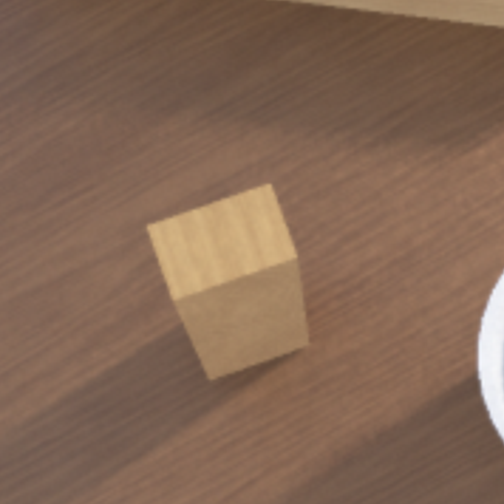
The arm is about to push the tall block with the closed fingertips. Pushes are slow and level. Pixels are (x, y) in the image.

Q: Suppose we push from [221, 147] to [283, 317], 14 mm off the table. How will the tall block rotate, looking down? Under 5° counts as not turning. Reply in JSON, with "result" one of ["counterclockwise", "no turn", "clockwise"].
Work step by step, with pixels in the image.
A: In the image, it goes mostly down.
The center of mass is at [236, 292]. Projected to the push's height, it's at [246, 322].
The push's line passes right of the center of mass.
Pushing down, right of the center of mass, turns it clockwise.
Answer: {"result": "clockwise"}
